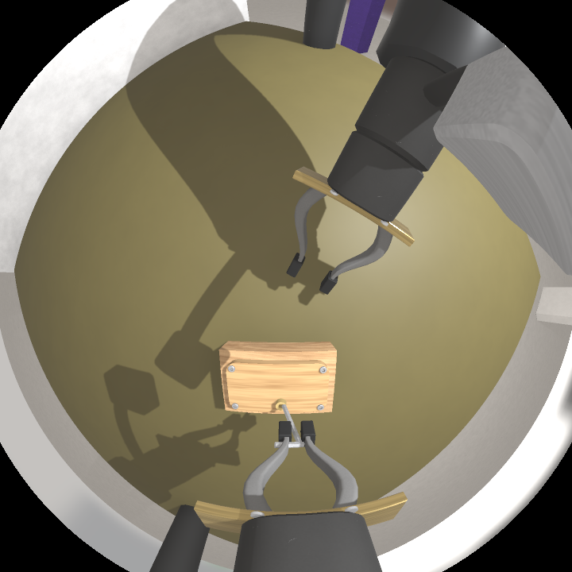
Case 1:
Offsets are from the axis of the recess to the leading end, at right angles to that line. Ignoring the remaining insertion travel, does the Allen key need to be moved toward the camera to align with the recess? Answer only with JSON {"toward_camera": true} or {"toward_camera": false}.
{"toward_camera": false}

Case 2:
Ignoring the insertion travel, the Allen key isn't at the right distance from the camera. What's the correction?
Move it farther from the camera.

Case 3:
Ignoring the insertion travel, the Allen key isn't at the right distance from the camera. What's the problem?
It's too close to the camera.

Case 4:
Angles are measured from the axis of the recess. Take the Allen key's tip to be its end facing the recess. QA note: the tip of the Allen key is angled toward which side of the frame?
Left

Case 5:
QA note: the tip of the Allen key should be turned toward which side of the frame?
Right

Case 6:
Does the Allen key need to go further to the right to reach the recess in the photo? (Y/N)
N
